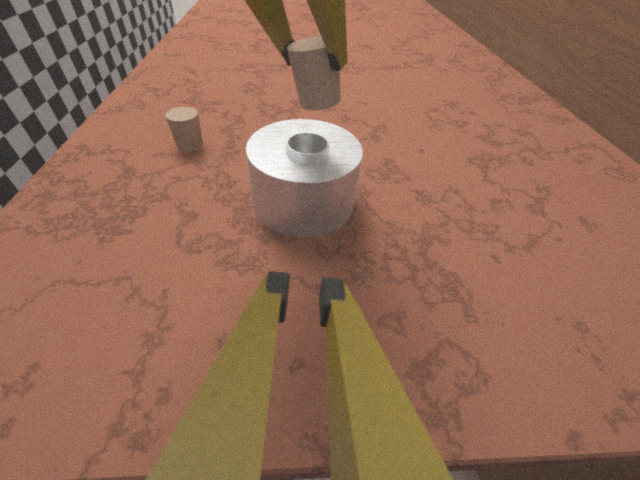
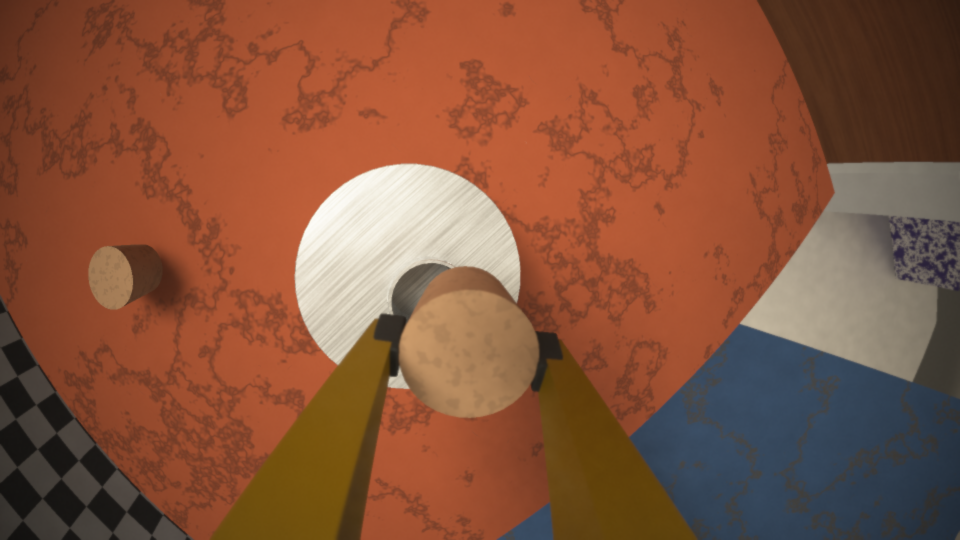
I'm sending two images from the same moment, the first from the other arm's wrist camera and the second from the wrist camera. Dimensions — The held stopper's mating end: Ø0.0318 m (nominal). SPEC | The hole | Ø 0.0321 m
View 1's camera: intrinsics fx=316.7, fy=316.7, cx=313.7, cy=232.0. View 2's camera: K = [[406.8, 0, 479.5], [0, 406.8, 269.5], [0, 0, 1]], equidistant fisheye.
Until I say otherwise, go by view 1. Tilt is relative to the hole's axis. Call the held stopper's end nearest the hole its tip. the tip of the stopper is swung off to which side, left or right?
right

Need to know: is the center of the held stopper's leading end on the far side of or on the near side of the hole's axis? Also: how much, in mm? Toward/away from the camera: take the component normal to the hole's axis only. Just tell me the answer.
near side, 0.1 mm

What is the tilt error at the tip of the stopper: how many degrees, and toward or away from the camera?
3° toward the camera

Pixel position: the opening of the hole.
(307, 142)

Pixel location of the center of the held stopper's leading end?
(320, 101)

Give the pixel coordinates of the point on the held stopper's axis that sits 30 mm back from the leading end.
(314, 57)

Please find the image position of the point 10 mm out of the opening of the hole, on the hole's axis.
(308, 131)

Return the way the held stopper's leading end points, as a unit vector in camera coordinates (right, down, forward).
[0.15, 0.72, 0.68]

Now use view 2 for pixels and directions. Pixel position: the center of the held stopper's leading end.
(465, 310)

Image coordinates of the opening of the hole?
(430, 302)

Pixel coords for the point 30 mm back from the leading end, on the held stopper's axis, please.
(468, 345)

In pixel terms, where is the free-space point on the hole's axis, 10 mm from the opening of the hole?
(434, 307)

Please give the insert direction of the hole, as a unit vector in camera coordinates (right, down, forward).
[-0.25, -0.14, 0.96]

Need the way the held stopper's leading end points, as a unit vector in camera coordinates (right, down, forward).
[-0.06, -0.20, 0.98]

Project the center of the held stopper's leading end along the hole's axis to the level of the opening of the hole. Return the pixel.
(447, 291)

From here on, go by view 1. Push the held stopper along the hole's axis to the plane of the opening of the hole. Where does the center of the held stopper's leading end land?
(317, 143)

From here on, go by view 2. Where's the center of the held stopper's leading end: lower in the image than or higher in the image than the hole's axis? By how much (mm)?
higher, 4.3 mm
